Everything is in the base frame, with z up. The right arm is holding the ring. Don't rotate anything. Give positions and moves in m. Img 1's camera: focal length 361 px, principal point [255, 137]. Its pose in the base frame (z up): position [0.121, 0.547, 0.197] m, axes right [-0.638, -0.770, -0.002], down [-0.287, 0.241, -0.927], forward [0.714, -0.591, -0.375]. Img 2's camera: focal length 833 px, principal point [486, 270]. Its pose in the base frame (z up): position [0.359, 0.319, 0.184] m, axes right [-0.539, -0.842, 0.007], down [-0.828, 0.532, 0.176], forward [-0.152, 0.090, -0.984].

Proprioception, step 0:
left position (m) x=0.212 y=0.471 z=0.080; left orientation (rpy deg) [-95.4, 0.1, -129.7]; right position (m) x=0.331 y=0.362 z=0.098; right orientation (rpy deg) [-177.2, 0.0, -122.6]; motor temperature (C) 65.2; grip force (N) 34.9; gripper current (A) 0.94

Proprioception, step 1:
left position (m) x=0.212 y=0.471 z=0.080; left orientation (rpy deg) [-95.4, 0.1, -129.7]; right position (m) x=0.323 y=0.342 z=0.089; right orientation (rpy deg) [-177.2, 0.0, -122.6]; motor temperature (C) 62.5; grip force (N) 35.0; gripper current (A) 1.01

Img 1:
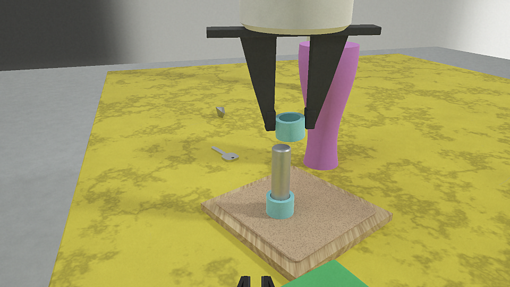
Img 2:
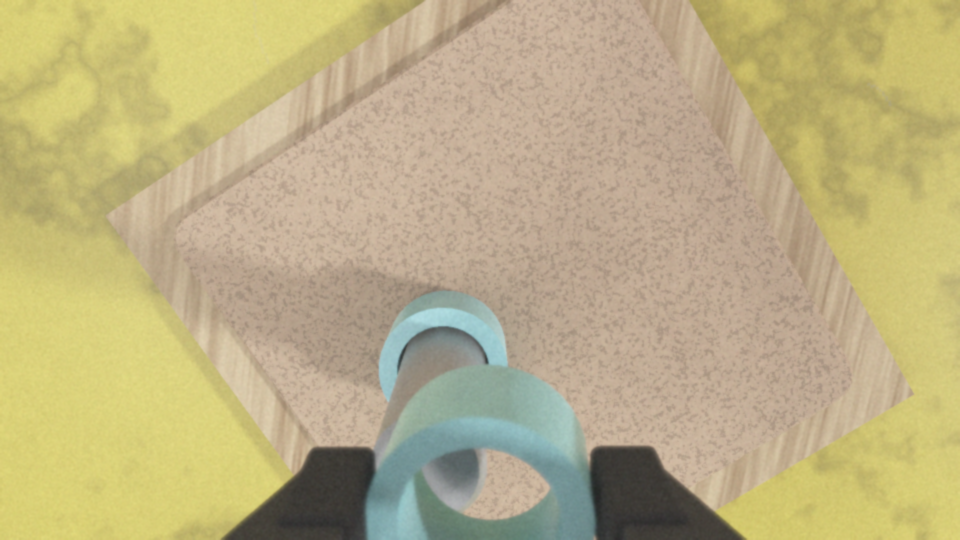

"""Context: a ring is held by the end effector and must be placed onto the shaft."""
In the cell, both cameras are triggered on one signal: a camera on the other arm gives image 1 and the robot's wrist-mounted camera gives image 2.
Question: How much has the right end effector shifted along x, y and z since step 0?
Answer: x=-0.008 y=-0.020 z=-0.009

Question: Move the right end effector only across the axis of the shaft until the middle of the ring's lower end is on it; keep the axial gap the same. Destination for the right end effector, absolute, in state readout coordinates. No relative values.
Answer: x=0.323 y=0.352 z=0.089
